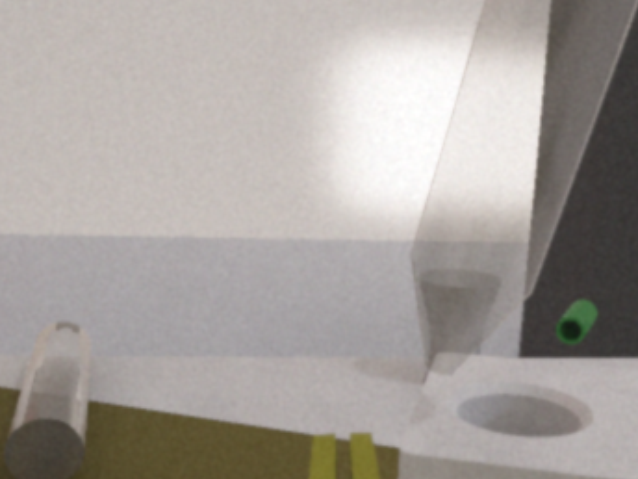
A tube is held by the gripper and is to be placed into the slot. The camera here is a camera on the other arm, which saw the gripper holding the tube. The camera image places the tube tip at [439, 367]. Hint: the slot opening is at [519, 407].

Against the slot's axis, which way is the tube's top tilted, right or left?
right

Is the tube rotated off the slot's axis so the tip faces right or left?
left

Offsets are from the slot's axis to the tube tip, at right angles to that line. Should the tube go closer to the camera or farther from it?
Farther

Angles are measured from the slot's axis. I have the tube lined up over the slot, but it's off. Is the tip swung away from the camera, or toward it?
Away from the camera.

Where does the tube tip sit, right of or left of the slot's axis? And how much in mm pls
left, 16.1 mm

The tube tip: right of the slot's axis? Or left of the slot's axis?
left

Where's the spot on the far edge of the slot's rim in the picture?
[517, 386]

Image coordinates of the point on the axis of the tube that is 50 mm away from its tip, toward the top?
[523, 111]

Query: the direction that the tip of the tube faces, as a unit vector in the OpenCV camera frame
[-0.24, 0.89, 0.40]

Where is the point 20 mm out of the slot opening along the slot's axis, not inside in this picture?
[527, 311]

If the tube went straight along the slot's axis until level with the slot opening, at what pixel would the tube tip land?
[436, 414]
